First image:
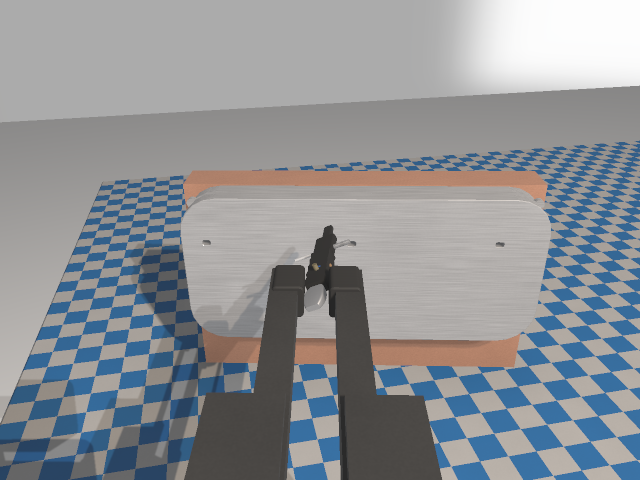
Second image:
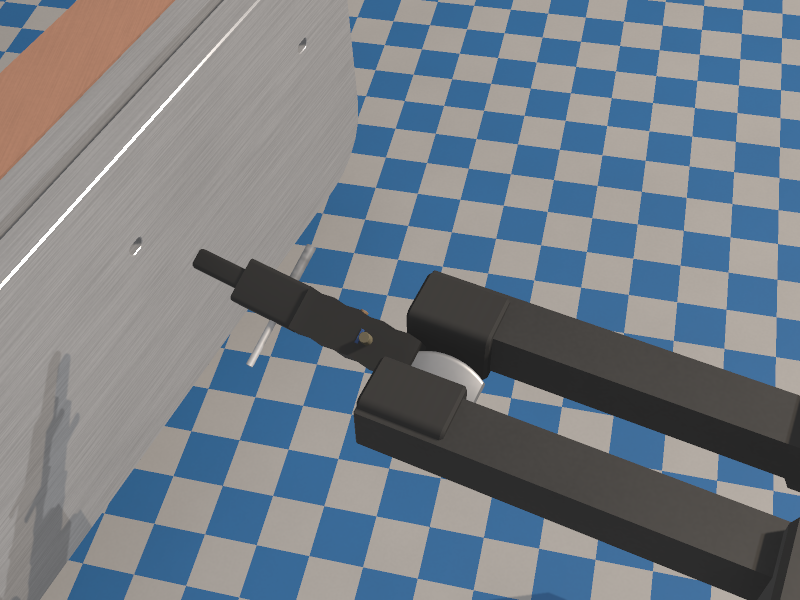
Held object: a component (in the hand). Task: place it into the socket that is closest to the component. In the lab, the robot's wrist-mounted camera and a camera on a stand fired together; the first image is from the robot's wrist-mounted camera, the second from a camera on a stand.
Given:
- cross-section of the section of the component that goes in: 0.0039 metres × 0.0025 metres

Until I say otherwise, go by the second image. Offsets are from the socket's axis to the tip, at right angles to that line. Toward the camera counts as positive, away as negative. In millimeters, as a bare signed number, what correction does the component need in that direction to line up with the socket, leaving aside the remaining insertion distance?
-24
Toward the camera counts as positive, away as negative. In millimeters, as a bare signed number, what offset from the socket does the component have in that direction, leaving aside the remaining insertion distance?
24
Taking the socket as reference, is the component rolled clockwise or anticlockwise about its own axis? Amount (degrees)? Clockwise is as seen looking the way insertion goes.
Anticlockwise, 24°
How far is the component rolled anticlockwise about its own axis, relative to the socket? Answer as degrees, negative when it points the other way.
24
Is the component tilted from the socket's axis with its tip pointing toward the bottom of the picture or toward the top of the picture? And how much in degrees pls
Up, 5°
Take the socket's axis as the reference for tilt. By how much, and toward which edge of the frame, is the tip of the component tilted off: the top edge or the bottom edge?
5° toward the top edge
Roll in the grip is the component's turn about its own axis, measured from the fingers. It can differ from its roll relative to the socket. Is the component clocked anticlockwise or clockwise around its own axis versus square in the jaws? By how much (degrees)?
Anticlockwise, 26°
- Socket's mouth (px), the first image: (351, 243)
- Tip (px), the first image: (328, 228)
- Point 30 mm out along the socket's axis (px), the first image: (352, 274)
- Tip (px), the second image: (198, 258)
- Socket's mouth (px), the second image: (136, 246)
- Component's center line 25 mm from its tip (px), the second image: (311, 314)
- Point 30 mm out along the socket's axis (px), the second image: (254, 292)
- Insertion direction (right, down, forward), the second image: [-0.89, -0.33, 0.31]
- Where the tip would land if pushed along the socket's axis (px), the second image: (75, 211)
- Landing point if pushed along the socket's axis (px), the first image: (330, 202)
